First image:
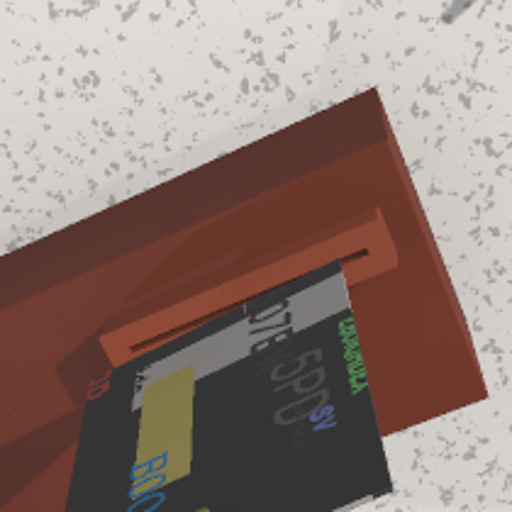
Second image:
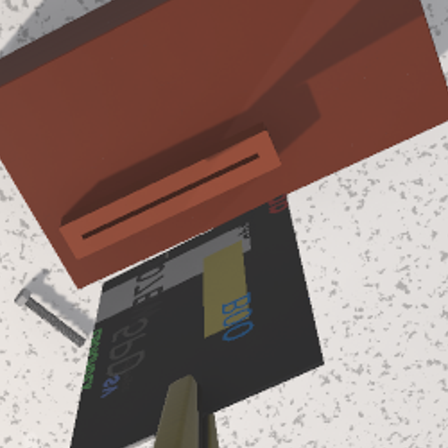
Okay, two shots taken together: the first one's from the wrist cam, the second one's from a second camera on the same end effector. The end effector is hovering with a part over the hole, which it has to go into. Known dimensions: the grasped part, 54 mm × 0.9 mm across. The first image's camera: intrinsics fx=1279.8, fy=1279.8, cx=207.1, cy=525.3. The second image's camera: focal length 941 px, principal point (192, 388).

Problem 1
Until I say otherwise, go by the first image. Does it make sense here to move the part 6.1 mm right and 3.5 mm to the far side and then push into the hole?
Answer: Not yet. Swing the part's rear end 3° left, pivoting on its tip. Roll it 3° clockwise, as seen from its rear end. Then make that move, and slide it straight in.

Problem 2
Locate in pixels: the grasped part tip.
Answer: (212, 322)

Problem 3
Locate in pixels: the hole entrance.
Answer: (245, 302)

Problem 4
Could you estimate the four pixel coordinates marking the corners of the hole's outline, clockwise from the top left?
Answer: (130, 346), (362, 249), (365, 255), (133, 352)

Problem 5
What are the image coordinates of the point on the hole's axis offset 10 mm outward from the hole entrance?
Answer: (243, 320)

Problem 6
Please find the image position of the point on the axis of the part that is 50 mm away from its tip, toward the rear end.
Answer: (211, 444)

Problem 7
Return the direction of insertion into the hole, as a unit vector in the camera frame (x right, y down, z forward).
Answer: [0.06, -0.52, 0.85]

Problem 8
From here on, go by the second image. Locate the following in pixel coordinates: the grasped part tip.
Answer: (192, 240)

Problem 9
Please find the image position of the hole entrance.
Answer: (168, 197)

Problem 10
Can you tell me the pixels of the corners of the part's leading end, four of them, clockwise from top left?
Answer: (107, 279), (280, 195), (281, 198), (109, 282)

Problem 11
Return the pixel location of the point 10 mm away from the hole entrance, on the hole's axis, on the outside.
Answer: (169, 210)

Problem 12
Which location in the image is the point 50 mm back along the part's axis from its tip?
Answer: (191, 329)

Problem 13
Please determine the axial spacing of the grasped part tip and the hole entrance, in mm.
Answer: 21.0 mm

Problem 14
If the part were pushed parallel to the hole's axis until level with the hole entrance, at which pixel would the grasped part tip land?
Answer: (189, 210)

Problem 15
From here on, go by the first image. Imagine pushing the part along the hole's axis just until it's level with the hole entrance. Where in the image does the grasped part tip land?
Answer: (217, 283)

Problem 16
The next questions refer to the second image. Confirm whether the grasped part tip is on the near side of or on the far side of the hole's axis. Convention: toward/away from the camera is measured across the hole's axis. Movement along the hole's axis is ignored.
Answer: Far side

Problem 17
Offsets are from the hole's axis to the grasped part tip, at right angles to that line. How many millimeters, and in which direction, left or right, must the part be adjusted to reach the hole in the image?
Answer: 5.4 mm, left
